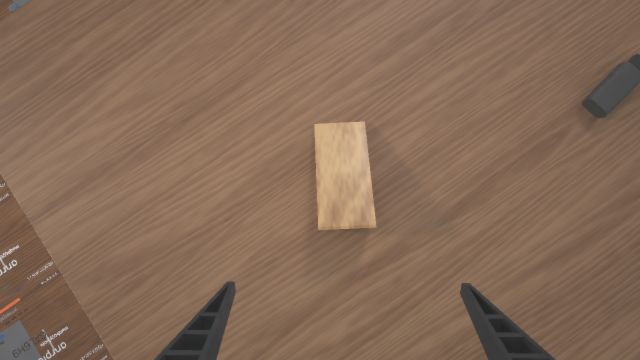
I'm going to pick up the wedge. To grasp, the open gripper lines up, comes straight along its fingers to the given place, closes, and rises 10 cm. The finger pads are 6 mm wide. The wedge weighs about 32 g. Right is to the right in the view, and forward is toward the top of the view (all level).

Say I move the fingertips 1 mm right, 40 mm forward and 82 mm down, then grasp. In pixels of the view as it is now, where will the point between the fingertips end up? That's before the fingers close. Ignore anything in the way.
(341, 202)

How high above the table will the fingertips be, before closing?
28 mm

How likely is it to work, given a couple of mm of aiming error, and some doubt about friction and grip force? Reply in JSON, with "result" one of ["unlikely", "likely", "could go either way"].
{"result": "could go either way"}

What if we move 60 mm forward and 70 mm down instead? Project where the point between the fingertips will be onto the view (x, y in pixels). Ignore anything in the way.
(340, 171)

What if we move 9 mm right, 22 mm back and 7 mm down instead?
(366, 333)

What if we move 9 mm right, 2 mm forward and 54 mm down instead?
(357, 264)

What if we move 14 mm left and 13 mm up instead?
(314, 293)

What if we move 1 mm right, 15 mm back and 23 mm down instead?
(346, 308)

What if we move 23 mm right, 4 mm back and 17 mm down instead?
(392, 289)

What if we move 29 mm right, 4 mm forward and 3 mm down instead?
(412, 276)

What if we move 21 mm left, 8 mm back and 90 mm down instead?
(309, 272)
